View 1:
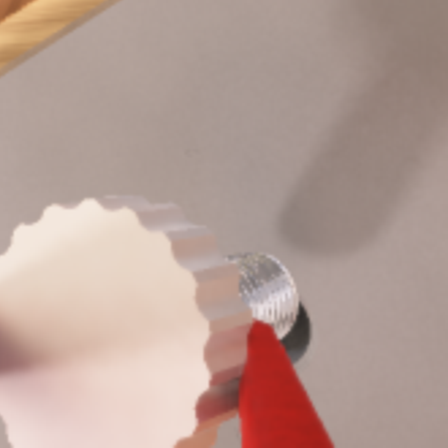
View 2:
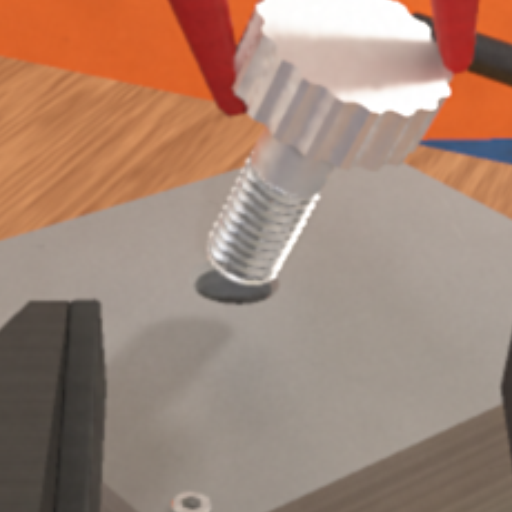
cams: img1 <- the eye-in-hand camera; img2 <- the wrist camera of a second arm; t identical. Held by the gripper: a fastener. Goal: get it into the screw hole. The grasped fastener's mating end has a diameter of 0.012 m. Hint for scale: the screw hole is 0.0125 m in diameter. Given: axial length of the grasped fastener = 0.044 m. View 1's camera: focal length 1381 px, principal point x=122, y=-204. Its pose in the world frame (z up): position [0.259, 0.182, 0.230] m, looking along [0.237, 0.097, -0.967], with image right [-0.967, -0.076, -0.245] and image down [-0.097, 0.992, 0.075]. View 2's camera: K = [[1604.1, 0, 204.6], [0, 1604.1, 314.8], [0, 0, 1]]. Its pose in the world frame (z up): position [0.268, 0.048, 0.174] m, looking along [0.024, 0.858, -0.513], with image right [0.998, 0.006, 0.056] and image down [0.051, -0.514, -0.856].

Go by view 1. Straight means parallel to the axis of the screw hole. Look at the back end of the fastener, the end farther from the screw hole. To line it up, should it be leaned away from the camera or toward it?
Away
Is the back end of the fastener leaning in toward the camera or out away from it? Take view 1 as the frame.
toward
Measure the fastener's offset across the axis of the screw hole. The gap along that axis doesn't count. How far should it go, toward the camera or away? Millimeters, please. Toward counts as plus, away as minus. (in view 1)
-8.4 mm
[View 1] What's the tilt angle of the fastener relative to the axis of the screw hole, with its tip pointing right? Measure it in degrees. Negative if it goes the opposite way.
+20
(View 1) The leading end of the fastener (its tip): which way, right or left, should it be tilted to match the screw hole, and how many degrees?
Left, 20°
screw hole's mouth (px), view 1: x=265, y=330
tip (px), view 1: x=258, y=297
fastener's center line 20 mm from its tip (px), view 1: x=189, y=315
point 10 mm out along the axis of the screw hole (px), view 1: x=254, y=364
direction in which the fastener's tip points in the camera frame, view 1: [0.49, 0.20, 0.85]
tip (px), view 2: x=240, y=258
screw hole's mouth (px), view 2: x=233, y=281
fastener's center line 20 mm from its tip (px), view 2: x=289, y=165
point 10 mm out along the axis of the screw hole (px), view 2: x=237, y=226
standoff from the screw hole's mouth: 9.0 mm
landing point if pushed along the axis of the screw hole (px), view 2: x=236, y=308
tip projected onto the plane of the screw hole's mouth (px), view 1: x=268, y=269
